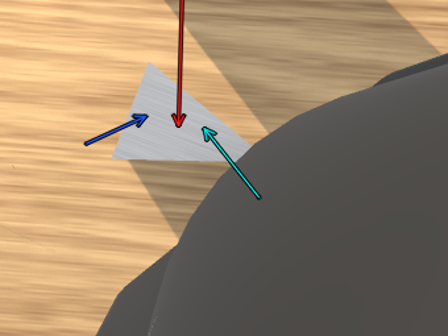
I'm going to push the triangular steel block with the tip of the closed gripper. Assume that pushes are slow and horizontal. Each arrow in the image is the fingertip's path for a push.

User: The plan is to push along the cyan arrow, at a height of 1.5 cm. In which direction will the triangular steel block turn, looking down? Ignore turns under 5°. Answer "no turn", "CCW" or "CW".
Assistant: CCW

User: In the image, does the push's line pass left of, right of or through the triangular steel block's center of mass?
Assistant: Right of it

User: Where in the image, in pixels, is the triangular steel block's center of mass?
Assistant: (179, 128)

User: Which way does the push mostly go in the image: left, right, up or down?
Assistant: up
